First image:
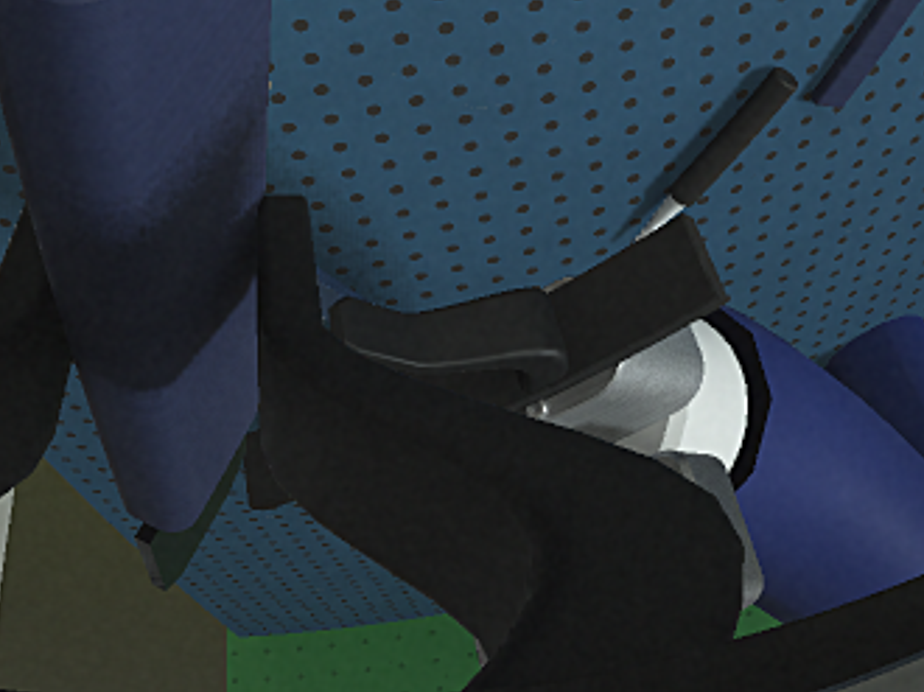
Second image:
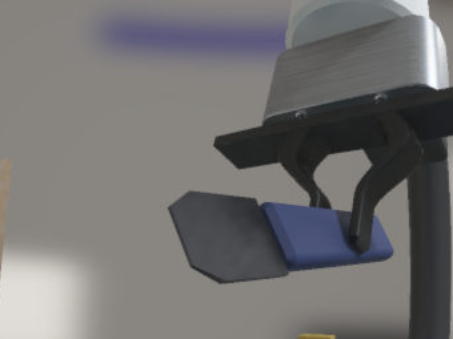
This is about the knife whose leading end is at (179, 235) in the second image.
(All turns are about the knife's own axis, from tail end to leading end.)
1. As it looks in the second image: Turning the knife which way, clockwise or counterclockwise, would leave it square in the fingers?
clockwise
